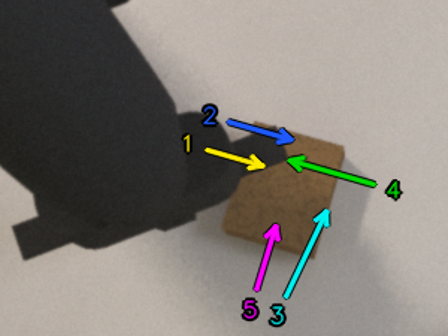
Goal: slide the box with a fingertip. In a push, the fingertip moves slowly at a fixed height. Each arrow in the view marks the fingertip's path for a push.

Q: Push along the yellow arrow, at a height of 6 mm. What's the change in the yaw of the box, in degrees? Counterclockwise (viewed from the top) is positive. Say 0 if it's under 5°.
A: -17

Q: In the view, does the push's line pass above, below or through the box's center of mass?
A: Above it

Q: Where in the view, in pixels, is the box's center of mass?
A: [284, 191]

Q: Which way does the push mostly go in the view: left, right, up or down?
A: right
